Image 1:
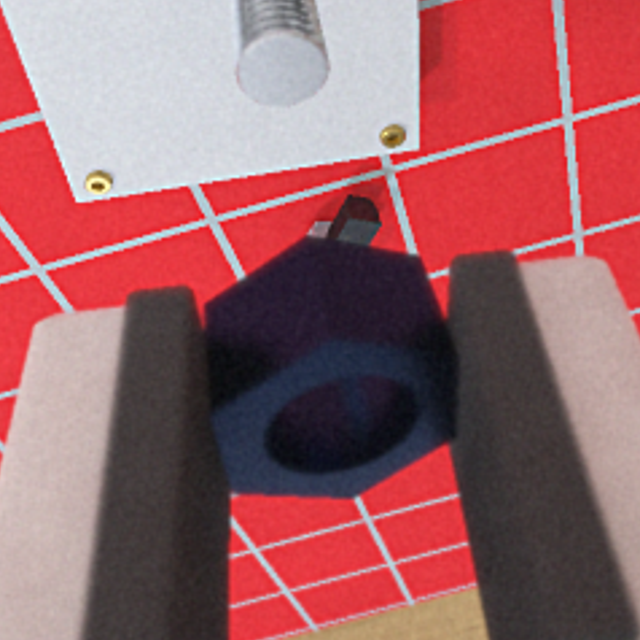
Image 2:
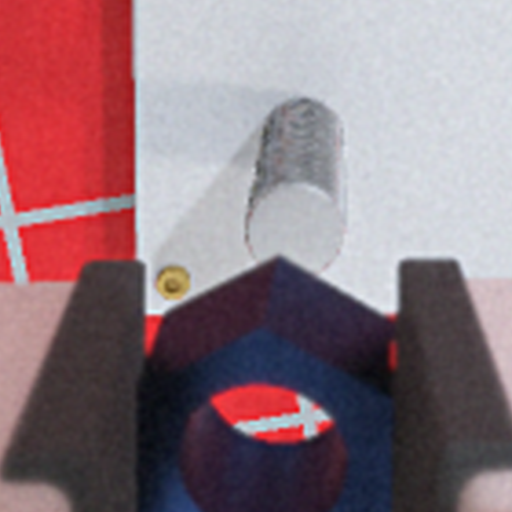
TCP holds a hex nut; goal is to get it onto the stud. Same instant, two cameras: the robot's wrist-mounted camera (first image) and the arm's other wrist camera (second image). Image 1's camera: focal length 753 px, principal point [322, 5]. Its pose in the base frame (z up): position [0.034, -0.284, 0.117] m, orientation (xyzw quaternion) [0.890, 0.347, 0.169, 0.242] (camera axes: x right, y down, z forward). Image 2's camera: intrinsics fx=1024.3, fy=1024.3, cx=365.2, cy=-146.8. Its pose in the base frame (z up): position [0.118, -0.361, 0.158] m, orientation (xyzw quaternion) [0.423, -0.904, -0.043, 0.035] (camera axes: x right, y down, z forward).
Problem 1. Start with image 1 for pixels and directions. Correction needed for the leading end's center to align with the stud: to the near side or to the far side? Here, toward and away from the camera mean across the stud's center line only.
Near side
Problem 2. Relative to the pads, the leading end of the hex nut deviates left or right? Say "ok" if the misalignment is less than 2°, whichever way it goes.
Left
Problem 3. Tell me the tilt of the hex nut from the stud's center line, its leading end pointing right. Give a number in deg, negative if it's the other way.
-4
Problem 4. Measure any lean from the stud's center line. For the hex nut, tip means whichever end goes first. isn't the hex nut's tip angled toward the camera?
no
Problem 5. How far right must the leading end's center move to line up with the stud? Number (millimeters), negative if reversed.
0.0
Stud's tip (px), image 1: [283, 72]
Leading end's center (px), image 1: [318, 317]
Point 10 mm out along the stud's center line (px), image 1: [291, 128]
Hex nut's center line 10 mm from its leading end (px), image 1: [342, 424]
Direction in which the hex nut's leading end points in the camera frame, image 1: [-0.19, -0.50, 0.85]
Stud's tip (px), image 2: [294, 232]
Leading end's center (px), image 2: [279, 373]
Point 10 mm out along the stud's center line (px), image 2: [290, 277]
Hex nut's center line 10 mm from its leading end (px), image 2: [262, 461]
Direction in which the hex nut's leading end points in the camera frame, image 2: [0.04, -0.16, 0.99]
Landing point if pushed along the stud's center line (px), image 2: [295, 205]
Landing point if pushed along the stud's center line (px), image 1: [286, 92]
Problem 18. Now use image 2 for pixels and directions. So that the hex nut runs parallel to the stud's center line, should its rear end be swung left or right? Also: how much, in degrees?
Right, 4°
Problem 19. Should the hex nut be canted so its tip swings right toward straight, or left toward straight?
Left
